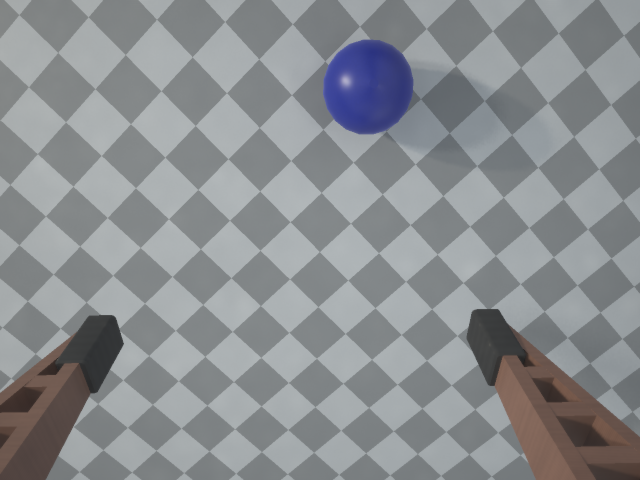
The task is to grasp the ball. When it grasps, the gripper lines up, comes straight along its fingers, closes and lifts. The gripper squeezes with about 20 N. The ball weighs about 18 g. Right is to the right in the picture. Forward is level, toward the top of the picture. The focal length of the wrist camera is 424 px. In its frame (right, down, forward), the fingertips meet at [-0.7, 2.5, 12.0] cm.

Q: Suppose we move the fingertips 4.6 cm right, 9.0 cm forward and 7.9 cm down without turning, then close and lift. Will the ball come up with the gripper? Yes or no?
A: No

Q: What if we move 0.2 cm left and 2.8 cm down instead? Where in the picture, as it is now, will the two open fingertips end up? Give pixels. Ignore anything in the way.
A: [150, 294] and [433, 289]

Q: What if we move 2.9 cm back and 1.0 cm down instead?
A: [144, 398] and [449, 392]

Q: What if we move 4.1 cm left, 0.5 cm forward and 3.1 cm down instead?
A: [40, 276] and [322, 272]
